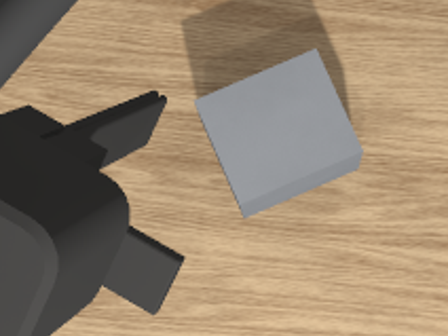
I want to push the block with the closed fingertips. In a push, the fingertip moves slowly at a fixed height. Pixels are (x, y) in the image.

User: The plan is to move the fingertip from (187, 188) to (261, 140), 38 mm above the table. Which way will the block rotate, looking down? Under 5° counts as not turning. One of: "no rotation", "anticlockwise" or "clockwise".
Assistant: no rotation
